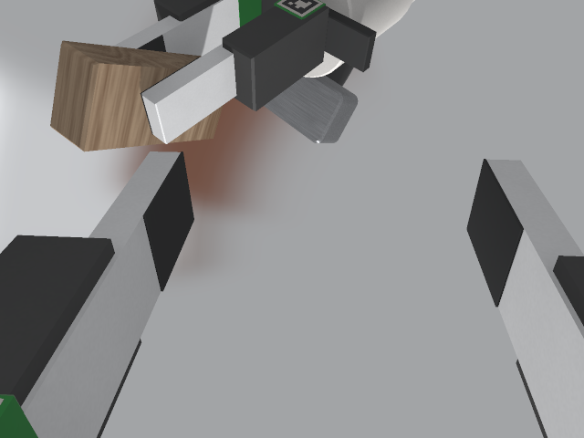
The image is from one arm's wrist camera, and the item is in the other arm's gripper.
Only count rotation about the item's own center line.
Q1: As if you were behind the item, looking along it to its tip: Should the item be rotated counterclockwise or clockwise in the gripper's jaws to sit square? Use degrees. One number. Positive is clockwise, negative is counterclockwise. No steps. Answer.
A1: -3
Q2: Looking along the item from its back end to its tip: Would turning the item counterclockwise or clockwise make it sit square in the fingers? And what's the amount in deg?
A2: 3 deg counterclockwise
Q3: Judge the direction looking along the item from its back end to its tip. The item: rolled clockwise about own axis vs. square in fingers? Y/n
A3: yes
